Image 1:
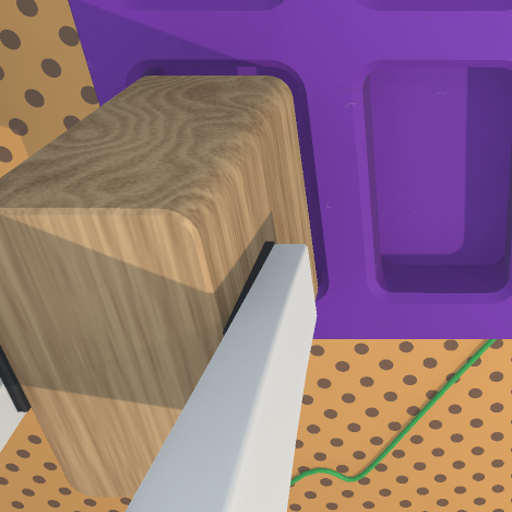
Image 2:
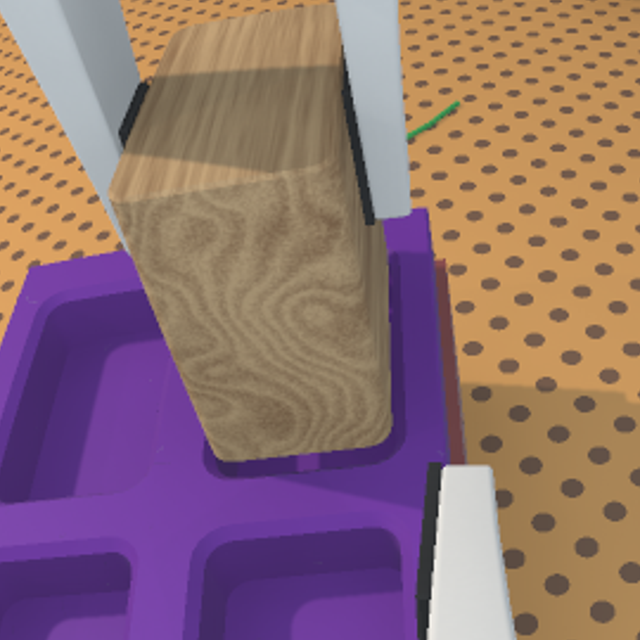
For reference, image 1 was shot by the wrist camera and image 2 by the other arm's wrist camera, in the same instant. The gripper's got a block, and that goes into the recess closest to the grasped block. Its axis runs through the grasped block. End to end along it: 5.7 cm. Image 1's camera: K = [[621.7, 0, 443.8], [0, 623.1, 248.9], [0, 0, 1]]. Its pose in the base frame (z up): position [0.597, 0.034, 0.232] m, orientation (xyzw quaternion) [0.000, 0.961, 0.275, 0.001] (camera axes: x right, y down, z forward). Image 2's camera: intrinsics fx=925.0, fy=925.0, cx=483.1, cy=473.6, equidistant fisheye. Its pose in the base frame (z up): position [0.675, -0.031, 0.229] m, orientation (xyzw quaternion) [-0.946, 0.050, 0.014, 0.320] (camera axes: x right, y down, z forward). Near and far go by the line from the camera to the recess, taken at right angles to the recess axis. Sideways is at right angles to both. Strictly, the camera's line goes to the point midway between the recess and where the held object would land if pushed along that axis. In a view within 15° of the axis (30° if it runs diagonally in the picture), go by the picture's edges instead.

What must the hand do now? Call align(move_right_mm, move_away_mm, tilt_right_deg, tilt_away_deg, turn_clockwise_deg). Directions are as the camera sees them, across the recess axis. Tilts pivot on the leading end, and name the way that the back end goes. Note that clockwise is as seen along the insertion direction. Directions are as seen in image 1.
align(-0.1, -0.2, 0, 0, 0)
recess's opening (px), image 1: (236, 195)
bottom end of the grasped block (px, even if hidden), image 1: (234, 199)
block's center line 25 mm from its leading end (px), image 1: (197, 259)
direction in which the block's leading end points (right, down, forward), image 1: [0.00, -0.53, 0.85]
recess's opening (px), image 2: (307, 348)
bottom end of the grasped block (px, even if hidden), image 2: (306, 343)
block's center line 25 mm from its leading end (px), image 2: (279, 243)
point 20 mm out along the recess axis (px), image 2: (286, 271)
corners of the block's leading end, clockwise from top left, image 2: (242, 264), (385, 246), (389, 444), (214, 463)
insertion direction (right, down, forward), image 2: [0.06, 0.60, 0.79]
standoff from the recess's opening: 1 mm
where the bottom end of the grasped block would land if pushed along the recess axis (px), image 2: (307, 347)
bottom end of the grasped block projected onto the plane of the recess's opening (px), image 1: (236, 196)
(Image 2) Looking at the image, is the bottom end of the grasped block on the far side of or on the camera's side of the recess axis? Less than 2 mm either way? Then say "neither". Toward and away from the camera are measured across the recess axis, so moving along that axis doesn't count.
neither
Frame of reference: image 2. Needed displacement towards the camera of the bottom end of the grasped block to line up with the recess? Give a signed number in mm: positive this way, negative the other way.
0
